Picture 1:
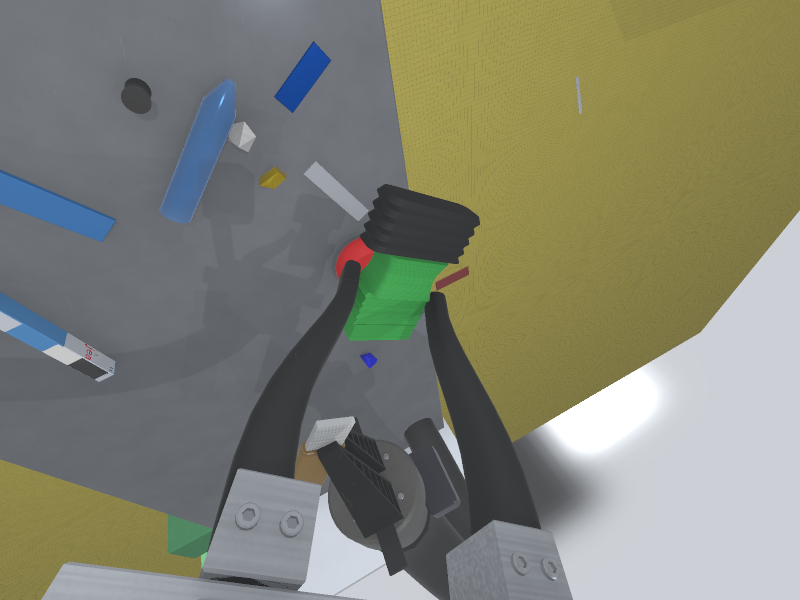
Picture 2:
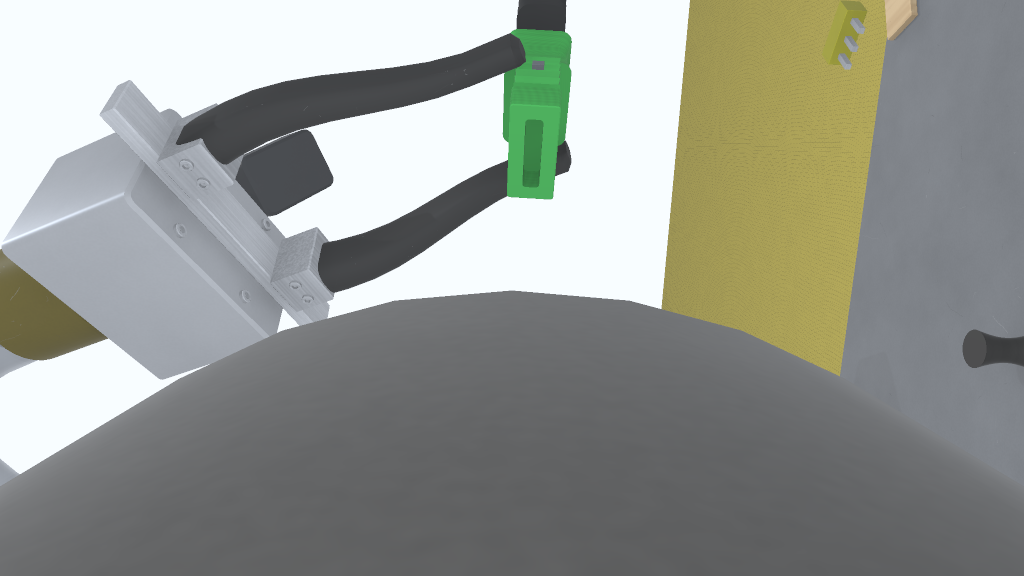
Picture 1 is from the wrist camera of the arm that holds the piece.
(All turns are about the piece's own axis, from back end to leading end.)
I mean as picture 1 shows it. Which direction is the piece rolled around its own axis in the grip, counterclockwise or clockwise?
counterclockwise
